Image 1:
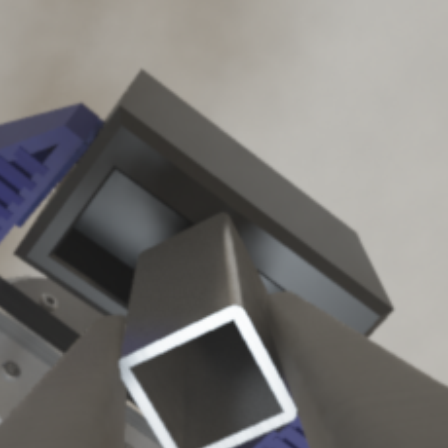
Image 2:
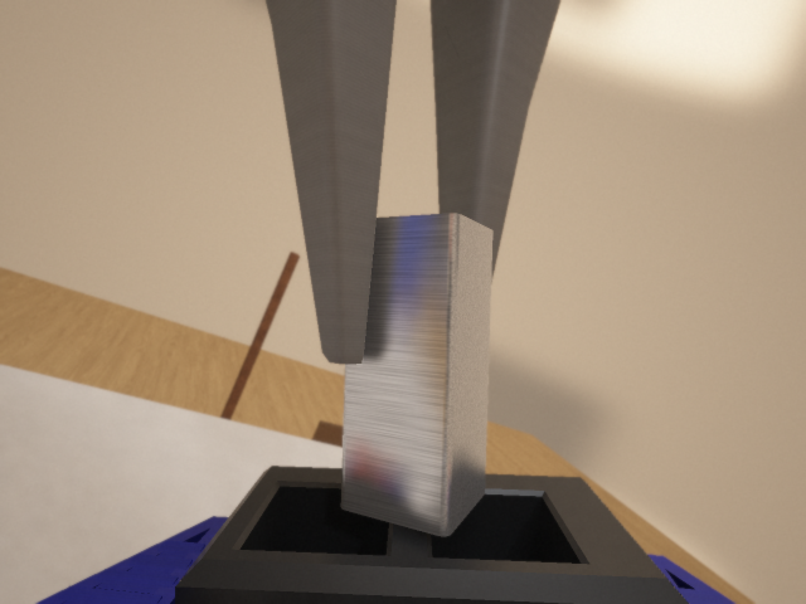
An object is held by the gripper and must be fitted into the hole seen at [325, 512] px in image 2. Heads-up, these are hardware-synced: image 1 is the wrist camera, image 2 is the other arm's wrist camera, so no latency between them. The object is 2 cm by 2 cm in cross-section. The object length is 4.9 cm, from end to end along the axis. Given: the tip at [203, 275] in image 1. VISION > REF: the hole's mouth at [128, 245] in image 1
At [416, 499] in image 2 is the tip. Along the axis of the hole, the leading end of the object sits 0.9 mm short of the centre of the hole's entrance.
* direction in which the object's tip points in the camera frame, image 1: [-0.01, -0.34, 0.94]
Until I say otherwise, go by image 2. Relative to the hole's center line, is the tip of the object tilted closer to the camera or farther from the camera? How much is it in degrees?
closer, 2°
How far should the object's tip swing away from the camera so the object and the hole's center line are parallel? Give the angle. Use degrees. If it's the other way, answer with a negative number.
+2
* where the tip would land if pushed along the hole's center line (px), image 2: [415, 504]
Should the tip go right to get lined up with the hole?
no
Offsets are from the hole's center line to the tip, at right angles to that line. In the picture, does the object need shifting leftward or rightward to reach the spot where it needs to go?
It needs shifting leftward.
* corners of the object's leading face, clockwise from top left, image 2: [337, 508], [393, 470], [487, 491], [447, 538]
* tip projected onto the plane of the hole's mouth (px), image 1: [203, 273]
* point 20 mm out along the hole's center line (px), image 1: [117, 284]
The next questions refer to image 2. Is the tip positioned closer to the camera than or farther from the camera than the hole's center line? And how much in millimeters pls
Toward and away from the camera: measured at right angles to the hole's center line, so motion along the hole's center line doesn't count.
farther, 3.2 mm
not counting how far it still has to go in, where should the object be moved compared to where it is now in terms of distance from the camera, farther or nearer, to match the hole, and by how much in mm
nearer, 3.2 mm
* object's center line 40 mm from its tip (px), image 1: [206, 363]
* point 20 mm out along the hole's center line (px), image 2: [328, 396]
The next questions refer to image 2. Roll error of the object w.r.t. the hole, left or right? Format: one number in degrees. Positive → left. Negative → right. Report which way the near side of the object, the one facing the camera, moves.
+26
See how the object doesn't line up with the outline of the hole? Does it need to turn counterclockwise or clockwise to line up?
counterclockwise
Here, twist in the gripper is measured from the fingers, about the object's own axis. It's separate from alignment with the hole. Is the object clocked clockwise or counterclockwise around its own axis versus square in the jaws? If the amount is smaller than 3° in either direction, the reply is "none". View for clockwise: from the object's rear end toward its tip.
counterclockwise
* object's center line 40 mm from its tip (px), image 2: [422, 275]
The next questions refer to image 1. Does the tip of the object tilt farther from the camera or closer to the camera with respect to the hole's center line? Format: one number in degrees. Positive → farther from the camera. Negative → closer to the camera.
+2
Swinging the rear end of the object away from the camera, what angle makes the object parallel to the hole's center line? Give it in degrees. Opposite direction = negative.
+2
